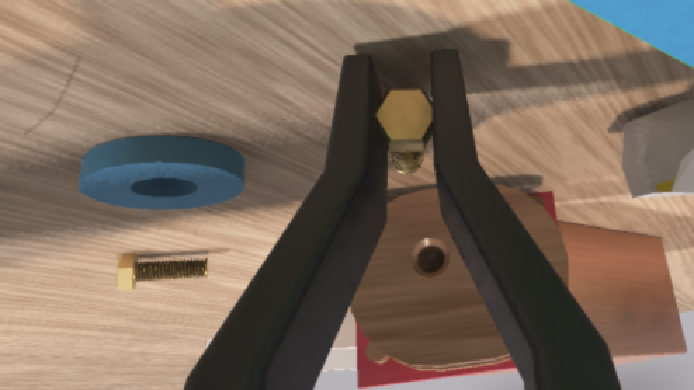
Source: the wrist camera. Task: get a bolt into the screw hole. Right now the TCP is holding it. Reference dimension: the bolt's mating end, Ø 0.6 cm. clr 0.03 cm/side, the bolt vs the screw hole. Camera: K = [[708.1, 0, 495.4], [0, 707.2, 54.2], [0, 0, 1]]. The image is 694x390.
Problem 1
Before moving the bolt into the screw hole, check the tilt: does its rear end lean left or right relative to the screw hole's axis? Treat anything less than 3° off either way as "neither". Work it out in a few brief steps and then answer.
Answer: Tip at (407, 159)
20 mm back along its center line: (406, 121)
If it were straight, that would be at (394, 118)
The difference has a component of 11.6 px right
At about 6.22 px/mm, that's 11.6 / 6.22 = 1.9 mm
Its rear end leans asin(1.9 / 20) = 5° that way, so its tip points left
Answer: Right
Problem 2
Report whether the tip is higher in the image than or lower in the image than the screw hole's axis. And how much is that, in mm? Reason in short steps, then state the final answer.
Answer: Tip at (407, 159), screw hole at (430, 257)
Gap along the axis ≈ 45.6 mm
Pushed straight in, it lands at (427, 220)
Its miss has a component of 37.4 px up in the image
Scale that way ≈ 4.19 px/mm
Offset = 37.4 / 4.19 = 8.9 mm
Answer: Higher, 8.9 mm
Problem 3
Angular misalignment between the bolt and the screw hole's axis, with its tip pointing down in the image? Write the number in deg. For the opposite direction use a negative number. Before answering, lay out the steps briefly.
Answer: Tip at (407, 159)
20 mm back along its center line: (406, 121)
If it were straight, that would be at (394, 118)
The difference has a component of 2.8 px down in the image
At about 5.79 px/mm, that's 2.8 / 5.79 = 0.5 mm
Its rear end leans asin(0.5 / 20) = 1° that way, so its tip points up in the image
Answer: -1
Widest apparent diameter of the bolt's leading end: 31 px
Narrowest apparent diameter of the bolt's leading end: 30 px
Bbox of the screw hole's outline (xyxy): [416, 243, 444, 272]
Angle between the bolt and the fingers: 82°
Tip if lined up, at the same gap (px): (411, 206)
